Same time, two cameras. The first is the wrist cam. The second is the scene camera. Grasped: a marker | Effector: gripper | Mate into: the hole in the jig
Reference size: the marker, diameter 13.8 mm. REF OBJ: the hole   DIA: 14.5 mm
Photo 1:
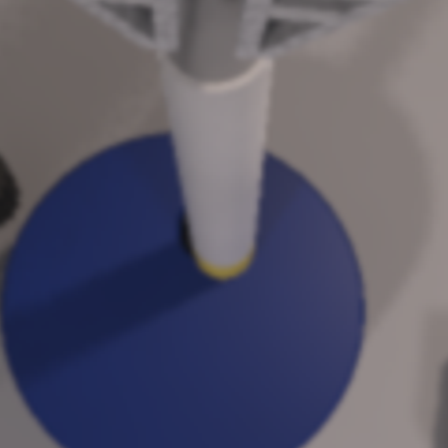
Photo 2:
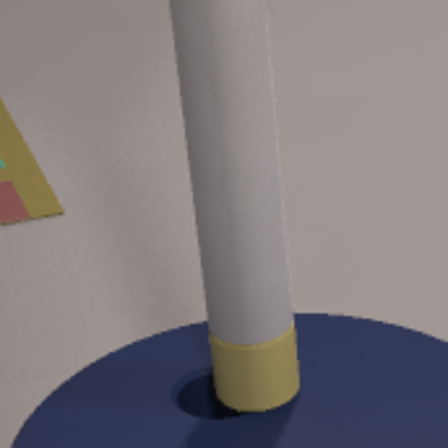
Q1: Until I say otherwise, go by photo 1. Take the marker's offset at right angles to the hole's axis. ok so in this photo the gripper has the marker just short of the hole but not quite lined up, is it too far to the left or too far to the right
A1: too far to the right

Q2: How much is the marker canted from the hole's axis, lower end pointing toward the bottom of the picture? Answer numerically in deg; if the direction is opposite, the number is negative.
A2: 0

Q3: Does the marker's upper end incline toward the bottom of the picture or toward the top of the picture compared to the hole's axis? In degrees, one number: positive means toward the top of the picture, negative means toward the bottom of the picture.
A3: 0

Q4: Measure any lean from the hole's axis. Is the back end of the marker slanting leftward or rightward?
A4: It slants leftward.

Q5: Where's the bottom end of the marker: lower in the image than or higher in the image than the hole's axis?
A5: Lower

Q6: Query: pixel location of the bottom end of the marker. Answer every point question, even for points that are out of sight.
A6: [223, 249]

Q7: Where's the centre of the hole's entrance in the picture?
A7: [209, 228]

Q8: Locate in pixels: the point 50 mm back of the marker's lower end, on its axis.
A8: [221, 193]

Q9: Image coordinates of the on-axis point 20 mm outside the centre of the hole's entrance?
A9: [212, 207]

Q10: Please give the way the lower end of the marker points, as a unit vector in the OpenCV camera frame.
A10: [-0.02, 0.19, 0.98]

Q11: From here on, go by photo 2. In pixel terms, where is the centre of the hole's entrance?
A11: [220, 391]

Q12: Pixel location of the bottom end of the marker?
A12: [258, 391]

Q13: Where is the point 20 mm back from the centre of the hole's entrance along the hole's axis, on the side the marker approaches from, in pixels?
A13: [214, 287]

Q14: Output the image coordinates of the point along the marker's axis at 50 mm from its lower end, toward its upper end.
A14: [229, 121]

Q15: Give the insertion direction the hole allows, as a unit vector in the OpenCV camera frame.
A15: [0.01, 0.87, 0.49]

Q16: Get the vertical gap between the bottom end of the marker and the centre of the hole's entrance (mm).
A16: 0.5 mm

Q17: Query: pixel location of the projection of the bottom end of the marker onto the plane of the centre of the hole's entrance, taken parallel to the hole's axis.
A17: [258, 393]

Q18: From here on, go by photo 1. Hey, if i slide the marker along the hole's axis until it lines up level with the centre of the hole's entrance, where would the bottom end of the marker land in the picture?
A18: [223, 250]

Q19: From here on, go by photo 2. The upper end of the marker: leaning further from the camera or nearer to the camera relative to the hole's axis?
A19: Nearer

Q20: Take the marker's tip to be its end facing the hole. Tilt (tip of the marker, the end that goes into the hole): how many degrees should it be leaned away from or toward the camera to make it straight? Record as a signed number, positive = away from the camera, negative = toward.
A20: -2°
